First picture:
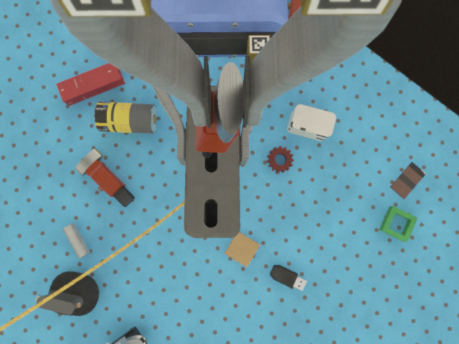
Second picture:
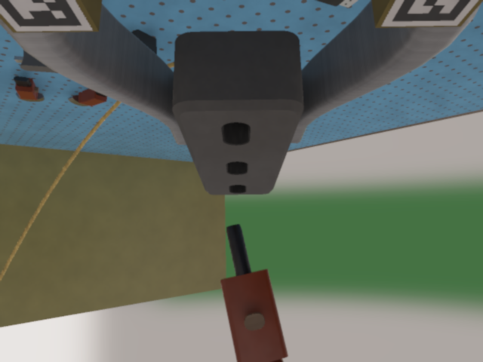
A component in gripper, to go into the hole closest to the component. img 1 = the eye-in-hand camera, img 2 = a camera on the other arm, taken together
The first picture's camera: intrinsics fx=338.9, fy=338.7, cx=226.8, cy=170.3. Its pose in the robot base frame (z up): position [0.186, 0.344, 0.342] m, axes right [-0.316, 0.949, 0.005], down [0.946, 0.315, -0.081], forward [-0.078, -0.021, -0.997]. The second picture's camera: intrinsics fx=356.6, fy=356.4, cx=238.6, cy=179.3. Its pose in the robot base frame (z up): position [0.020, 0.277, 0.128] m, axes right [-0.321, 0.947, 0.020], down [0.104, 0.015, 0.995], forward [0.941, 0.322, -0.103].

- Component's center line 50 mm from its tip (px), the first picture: (221, 116)
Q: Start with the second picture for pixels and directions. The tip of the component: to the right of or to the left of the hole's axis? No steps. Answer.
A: Left
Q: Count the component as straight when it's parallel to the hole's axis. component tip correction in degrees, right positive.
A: 12
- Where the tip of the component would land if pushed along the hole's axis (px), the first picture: (208, 157)
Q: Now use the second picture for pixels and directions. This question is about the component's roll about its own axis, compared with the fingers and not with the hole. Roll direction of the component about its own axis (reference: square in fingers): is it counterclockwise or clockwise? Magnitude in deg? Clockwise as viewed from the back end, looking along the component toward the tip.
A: 0°
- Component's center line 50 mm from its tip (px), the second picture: (262, 358)
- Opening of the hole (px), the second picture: (237, 168)
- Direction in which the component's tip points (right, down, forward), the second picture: [-0.22, -0.95, 0.24]
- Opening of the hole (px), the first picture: (211, 159)
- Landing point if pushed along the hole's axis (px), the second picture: (232, 167)
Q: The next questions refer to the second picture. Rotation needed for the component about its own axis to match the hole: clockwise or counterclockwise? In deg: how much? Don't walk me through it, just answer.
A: 0°
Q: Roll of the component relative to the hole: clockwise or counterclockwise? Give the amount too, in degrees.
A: 0°
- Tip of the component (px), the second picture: (233, 227)
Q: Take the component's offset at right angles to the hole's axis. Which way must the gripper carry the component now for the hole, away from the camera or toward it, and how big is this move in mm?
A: Away from the camera, 1.4 mm.
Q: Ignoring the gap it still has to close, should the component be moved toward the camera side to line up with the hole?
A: No
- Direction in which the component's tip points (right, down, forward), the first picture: [-0.21, 0.22, 0.95]
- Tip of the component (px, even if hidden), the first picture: (206, 146)
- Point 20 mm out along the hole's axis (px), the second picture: (237, 215)
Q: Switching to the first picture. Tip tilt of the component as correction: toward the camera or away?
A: As correction, the tip should be tilted 3° toward the camera.
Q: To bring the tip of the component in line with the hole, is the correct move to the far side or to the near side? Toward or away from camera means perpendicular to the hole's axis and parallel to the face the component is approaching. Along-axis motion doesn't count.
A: Near side
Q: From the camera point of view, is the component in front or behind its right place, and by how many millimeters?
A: Behind, 1.7 mm
